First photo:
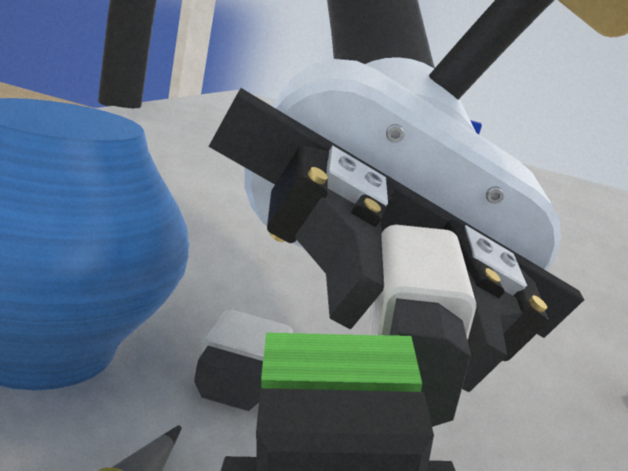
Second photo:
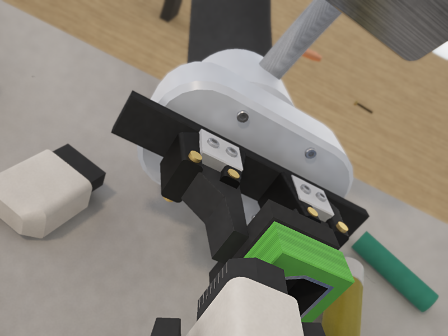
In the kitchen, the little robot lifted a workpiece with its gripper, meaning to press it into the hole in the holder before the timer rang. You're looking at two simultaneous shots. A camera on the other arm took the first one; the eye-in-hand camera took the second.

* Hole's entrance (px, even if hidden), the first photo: (333, 406)
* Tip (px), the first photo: (425, 385)
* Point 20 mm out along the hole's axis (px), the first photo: (330, 337)
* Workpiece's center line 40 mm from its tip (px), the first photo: (411, 271)
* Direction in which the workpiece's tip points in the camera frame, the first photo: [-0.07, 0.48, -0.87]
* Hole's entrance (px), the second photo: (281, 306)
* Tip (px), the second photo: (236, 288)
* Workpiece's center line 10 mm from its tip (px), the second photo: (237, 320)
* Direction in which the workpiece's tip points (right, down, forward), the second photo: [0.00, -0.50, 0.87]
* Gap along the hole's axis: 2.9 mm
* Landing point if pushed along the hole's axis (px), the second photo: (235, 280)
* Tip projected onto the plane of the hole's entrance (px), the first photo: (428, 397)
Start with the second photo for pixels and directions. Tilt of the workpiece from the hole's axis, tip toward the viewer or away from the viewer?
Away
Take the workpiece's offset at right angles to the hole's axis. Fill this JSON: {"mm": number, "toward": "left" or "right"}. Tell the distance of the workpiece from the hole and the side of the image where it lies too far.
{"mm": 11.3, "toward": "left"}
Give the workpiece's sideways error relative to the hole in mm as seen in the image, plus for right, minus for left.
-11.3 mm
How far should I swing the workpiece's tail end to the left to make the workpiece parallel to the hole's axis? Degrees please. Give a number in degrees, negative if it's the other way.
-3
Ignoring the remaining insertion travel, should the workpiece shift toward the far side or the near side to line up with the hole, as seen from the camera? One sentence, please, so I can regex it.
It should shift toward the far side.
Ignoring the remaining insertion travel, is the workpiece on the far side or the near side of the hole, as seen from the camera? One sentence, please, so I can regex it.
It is on the near side.
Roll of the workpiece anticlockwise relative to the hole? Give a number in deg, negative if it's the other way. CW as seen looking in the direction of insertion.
2
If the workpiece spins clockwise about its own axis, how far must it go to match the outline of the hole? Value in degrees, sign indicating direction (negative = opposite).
2
